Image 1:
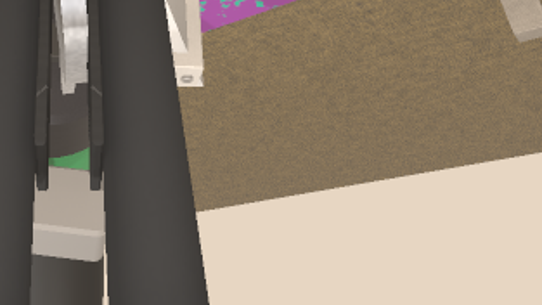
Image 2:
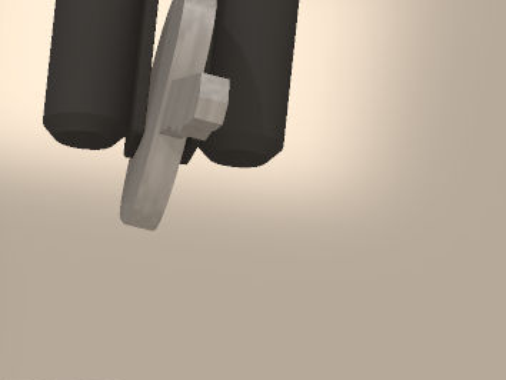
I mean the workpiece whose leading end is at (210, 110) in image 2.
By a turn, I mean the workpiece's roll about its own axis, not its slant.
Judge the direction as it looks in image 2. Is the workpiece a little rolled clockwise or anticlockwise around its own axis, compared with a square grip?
Clockwise
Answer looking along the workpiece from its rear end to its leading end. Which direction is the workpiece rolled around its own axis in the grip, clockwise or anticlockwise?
Anticlockwise
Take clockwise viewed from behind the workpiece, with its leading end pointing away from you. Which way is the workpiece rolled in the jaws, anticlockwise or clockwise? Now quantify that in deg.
Anticlockwise, 7°
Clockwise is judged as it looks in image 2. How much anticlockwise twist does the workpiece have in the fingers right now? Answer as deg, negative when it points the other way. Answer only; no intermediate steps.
-7
